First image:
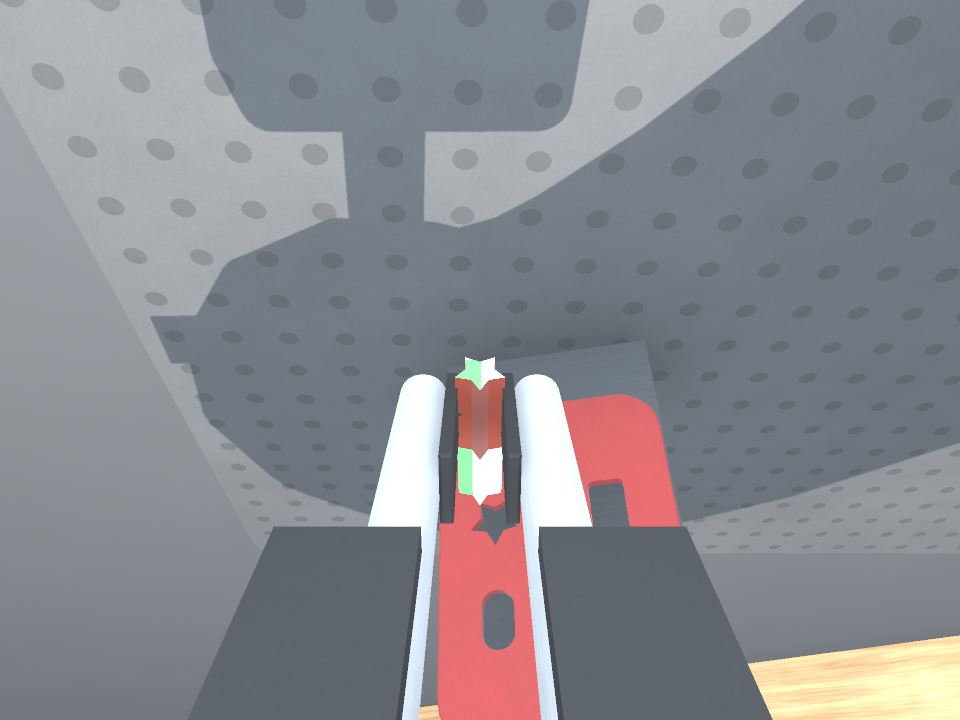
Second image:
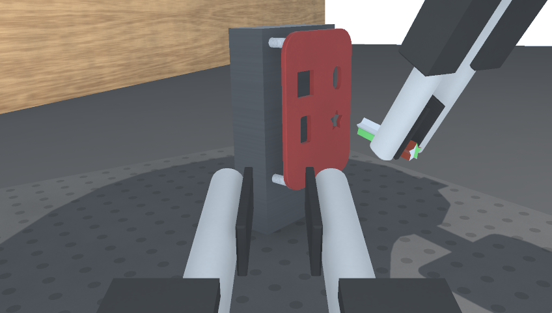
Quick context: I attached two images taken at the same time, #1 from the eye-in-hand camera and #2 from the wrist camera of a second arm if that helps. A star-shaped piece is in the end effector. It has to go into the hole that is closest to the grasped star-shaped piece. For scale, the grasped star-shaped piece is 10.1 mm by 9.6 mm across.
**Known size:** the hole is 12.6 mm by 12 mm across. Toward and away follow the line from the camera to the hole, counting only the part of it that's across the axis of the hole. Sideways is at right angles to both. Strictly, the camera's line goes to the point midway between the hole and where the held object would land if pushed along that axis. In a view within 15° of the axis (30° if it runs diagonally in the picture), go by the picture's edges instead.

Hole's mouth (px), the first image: (494, 519)
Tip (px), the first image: (479, 487)
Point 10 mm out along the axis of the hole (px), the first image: (486, 504)
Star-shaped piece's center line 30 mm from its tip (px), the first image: (479, 400)
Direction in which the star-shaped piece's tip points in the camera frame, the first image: [0.00, 0.73, 0.68]
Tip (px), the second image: (362, 126)
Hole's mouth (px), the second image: (336, 120)
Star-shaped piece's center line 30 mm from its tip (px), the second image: (402, 146)
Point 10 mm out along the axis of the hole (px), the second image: (351, 122)
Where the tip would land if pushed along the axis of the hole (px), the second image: (336, 122)
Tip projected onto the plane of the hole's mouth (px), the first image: (494, 516)
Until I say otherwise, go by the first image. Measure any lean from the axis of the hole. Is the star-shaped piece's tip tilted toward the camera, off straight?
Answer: Yes.
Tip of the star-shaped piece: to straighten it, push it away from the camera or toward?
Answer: Away
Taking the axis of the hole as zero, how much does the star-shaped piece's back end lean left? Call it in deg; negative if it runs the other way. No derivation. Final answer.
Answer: -15.6
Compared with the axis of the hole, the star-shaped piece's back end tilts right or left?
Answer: Right
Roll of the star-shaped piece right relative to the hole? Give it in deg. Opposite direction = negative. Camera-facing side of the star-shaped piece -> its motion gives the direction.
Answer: 0.0
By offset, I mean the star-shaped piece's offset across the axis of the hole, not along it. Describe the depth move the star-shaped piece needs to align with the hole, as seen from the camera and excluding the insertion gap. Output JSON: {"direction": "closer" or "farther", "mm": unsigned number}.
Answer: {"direction": "closer", "mm": 1}
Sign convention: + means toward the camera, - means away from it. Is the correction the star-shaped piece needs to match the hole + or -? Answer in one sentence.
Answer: The correction is +.
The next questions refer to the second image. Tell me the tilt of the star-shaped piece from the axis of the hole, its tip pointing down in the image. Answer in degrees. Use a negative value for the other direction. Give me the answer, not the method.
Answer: -13.7
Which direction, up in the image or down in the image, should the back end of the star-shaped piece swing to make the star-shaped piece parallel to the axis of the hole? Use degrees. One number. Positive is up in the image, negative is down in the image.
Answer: +13.7
